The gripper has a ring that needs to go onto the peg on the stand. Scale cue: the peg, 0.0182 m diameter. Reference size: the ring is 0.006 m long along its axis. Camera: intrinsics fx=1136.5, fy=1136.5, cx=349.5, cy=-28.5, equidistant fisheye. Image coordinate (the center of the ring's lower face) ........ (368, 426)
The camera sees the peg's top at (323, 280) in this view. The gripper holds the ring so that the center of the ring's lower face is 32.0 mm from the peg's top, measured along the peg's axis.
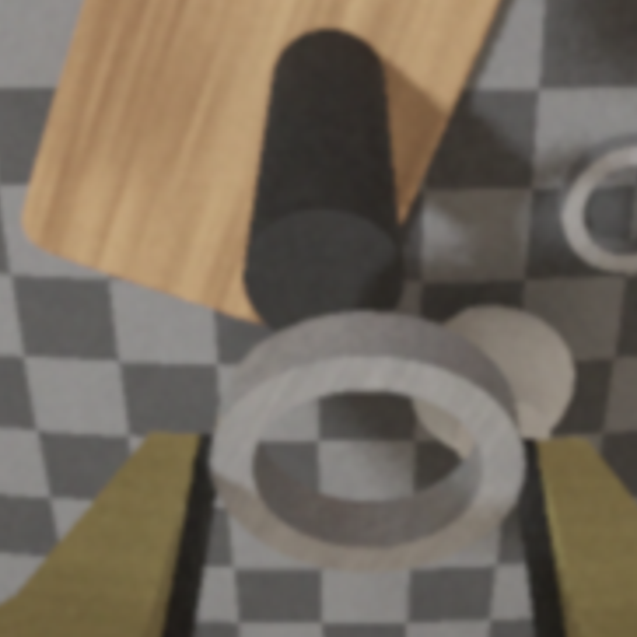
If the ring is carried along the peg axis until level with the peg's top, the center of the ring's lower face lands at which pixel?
(362, 240)
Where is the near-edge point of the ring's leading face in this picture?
(369, 309)
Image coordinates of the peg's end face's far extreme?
(324, 345)
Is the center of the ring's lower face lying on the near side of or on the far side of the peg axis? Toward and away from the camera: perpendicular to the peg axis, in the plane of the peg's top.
near side
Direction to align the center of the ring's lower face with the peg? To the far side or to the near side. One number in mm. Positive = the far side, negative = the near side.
5
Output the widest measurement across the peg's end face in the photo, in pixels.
163
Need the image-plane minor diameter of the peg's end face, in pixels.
135
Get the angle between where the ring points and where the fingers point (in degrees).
0
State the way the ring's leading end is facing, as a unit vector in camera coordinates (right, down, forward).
[0.02, -0.34, 0.94]
